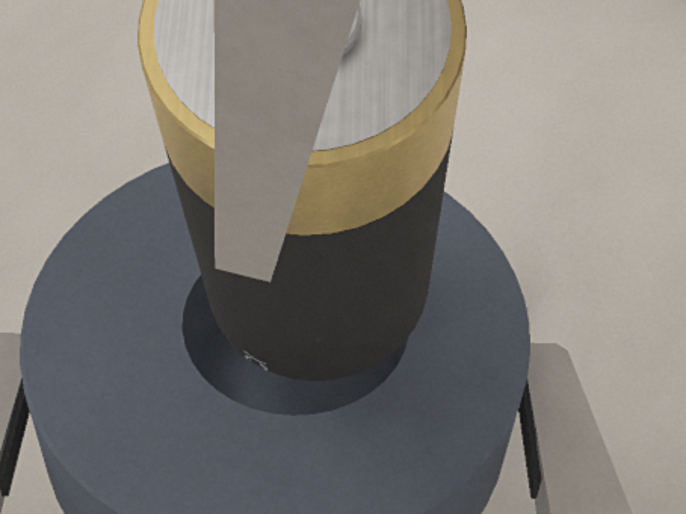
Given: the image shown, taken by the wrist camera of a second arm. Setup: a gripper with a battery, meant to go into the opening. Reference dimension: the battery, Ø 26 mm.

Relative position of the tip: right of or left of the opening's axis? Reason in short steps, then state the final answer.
Tip at x=319, y=276, opening at x=297, y=317
Gap along the axis ≈ 6.7 mm
Pushed straight in, it lands at x=317, y=310
Its miss has a component of 19.8 px right
Scale that way ≈ 8.26 px/mm
Offset = 19.8 / 8.26 = 2.4 mm
Answer: right
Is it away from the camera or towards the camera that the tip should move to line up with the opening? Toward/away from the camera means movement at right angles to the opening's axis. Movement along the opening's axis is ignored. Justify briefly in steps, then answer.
Tip at x=319, y=276, opening at x=297, y=317
Gap along the axis ≈ 6.7 mm
Pushed straight in, it lands at x=317, y=310
Its miss has a component of 7.5 px away from the camera
Scale that way ≈ 6.6 px/mm
Offset = 7.5 / 6.6 = 1.1 mm
Answer: towards
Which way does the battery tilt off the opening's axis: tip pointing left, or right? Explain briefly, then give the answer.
Tip at x=319, y=276
20 mm back along its center line: x=314, y=197
If it were straight, that would be at x=324, y=156
The difference has a component of 8.8 px left
At about 9.68 px/mm, that's 8.8 / 9.68 = 0.9 mm
Its tail end leans asin(0.9 / 20) = 3° that way, so its tip points right
Answer: right
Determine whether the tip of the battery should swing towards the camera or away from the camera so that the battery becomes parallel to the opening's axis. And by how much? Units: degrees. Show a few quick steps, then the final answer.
Tip at x=319, y=276
20 mm back along its center line: x=314, y=197
If it were straight, that would be at x=324, y=156
The difference has a component of 36.8 px towards the camera
At about 6.94 px/mm, that's 36.8 / 6.94 = 5.3 mm
Its tail end leans asin(5.3 / 20) = 15° that way, so its tip points away from the camera
Answer: towards, 15 deg
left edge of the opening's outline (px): x=182, y=315
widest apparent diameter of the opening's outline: 227 px
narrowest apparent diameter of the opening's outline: 181 px
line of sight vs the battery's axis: 24 deg
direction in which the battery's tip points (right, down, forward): [-0.07, 0.47, 0.88]
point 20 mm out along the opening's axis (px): x=300, y=206
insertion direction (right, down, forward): [-0.10, 0.69, 0.72]
